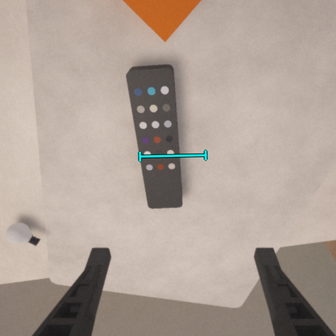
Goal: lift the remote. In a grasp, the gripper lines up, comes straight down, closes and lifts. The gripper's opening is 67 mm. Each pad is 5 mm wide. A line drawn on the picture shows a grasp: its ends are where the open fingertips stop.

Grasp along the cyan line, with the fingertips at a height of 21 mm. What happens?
The fingers miss it, and close on air.
